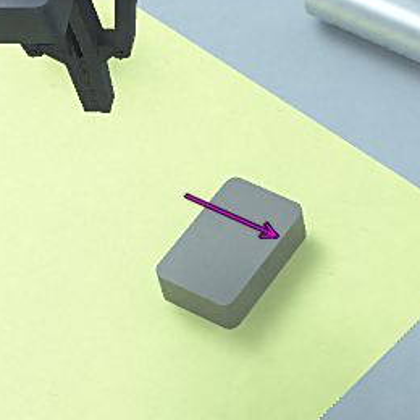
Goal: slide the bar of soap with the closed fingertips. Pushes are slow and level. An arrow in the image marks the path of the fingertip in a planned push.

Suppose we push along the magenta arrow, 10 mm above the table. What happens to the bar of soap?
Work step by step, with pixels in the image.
The push goes from (186, 195) to (275, 235).
In the image, it goes mostly right.
The center of mass is at (232, 251).
The push's line passes above the center of mass.
Pushing right, above the center of mass, turns it clockwise.
Answer: It slides, and turns clockwise by about 50° (seen from above).
